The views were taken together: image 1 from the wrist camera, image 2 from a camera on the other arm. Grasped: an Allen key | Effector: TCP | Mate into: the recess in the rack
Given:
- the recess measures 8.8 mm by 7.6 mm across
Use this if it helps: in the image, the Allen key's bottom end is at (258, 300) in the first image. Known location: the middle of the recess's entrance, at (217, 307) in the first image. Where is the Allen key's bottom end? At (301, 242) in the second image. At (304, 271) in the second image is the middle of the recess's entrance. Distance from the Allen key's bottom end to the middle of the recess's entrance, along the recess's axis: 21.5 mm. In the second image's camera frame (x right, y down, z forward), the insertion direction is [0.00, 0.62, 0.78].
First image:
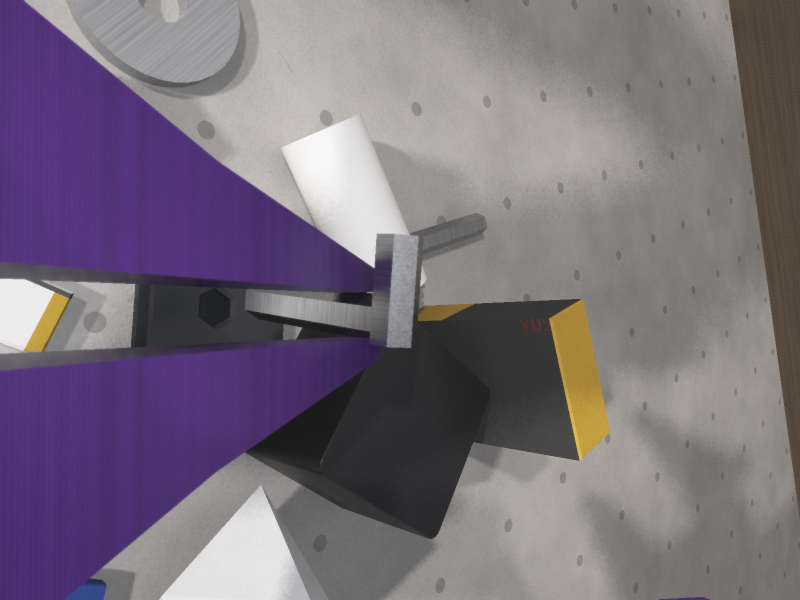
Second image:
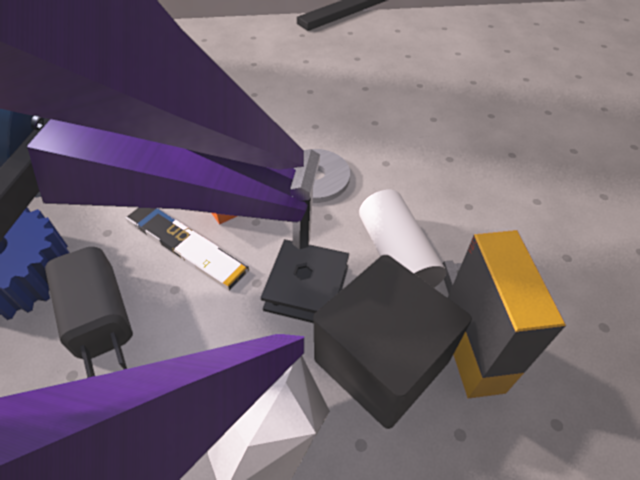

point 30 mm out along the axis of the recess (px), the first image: (282, 303)
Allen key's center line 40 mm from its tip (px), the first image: (387, 319)
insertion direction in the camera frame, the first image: [-0.67, 0.04, 0.74]
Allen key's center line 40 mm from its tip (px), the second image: (302, 188)
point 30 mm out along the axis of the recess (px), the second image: (302, 232)
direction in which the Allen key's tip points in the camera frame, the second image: [-0.05, 0.51, 0.86]
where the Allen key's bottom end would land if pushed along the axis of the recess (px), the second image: (302, 269)
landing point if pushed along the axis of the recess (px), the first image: (214, 303)
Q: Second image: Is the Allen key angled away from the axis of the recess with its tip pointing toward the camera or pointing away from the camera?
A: away
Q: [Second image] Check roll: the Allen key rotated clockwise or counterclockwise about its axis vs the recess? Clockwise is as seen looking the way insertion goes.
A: counterclockwise
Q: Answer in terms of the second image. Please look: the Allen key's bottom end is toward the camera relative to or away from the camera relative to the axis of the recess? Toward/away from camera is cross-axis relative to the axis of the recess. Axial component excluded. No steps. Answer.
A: away
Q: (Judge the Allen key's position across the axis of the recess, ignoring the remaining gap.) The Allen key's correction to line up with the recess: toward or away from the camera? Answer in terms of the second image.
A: Toward
